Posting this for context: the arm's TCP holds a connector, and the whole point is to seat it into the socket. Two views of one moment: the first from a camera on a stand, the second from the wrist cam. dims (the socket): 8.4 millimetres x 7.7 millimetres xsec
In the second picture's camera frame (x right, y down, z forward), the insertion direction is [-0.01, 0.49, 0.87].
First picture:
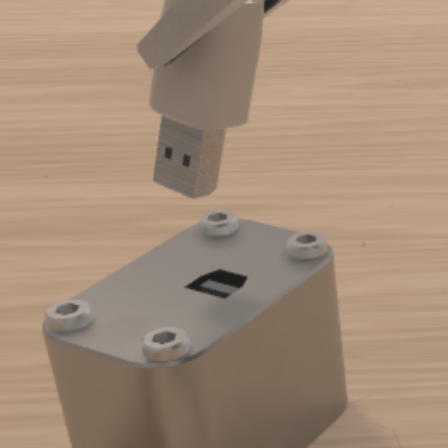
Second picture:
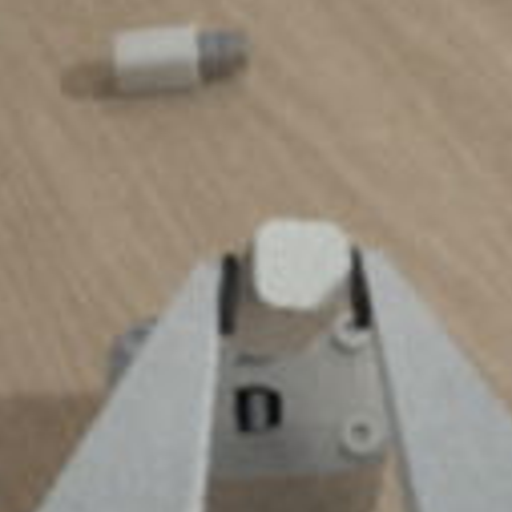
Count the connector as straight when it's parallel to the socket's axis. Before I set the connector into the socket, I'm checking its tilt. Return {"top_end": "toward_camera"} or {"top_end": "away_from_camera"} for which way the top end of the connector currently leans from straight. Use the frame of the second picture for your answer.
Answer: {"top_end": "toward_camera"}

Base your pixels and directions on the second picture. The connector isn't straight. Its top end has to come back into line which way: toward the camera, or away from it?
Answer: away

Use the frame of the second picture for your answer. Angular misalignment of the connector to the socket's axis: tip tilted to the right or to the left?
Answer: left

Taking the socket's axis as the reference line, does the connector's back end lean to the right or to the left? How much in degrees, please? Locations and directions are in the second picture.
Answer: right, 12 degrees

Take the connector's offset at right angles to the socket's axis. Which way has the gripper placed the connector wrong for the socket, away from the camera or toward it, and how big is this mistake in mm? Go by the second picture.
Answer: Away from the camera, 4.1 mm.

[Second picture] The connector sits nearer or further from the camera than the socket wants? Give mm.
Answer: Further, 4.1 mm.

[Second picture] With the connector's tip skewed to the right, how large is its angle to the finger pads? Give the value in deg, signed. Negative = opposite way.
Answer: -13

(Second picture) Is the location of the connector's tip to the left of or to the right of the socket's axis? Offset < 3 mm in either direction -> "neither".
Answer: neither

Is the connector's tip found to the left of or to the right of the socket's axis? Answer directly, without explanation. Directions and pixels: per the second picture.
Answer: right
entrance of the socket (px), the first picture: (219, 282)
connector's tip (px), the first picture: (187, 187)
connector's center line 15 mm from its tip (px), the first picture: (201, 97)
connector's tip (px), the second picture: (257, 341)
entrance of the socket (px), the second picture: (258, 408)
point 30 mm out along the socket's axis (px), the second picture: (246, 321)
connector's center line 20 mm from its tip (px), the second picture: (284, 295)
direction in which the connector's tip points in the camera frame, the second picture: [-0.25, 0.33, 0.91]
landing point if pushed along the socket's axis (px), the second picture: (262, 385)
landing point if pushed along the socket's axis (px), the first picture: (202, 275)

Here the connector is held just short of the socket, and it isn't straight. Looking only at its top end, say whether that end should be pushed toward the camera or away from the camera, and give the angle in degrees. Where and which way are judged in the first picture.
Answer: Toward the camera, 3°
